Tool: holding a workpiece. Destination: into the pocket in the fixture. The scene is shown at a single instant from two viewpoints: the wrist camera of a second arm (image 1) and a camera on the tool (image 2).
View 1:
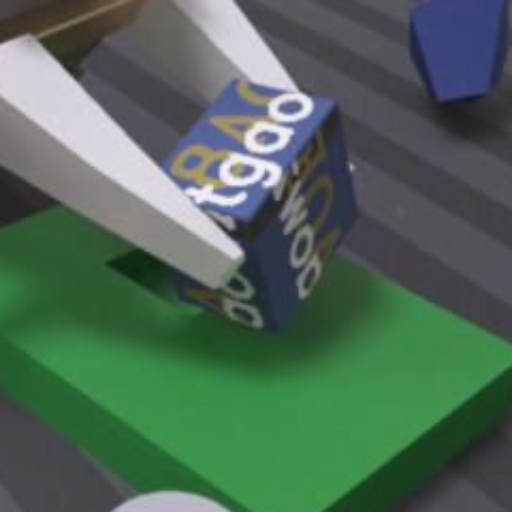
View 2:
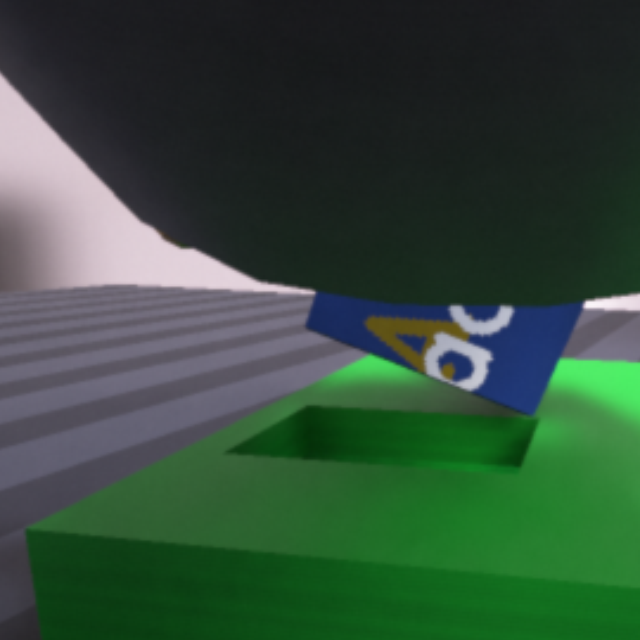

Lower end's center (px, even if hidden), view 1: (270, 258)
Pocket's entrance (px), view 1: (207, 259)
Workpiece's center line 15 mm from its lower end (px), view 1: (255, 201)
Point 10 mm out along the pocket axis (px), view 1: (210, 214)
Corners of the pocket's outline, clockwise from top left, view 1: (103, 263), (220, 209), (306, 255), (191, 316)
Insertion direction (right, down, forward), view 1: [-0.09, 0.89, 0.44]
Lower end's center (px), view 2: (426, 352)
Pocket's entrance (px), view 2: (396, 434)
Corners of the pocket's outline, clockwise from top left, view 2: (222, 453), (307, 405), (540, 418), (517, 474)
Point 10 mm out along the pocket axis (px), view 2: (395, 352)
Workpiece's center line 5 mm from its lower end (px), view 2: (439, 319)
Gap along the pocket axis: 7 mm
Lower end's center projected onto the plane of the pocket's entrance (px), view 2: (426, 405)
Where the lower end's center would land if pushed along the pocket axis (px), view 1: (267, 292)
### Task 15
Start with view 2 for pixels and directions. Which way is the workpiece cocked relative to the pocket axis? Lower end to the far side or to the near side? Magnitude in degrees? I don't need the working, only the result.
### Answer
8 deg to the far side
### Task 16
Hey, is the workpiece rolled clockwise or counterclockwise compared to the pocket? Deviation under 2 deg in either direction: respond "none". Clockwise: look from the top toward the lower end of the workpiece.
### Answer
Counterclockwise
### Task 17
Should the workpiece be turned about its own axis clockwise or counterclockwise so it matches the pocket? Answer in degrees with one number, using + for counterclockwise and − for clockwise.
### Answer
-11
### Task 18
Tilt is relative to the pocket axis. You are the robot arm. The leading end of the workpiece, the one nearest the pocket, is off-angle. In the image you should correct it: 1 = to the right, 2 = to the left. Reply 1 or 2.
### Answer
1
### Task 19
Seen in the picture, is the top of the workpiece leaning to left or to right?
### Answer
right
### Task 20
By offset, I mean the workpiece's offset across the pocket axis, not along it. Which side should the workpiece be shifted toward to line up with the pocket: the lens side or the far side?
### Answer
the lens side
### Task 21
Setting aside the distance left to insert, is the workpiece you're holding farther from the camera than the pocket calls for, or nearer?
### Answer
Farther
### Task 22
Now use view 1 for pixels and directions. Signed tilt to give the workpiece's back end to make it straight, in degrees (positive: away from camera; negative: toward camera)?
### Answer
+16°
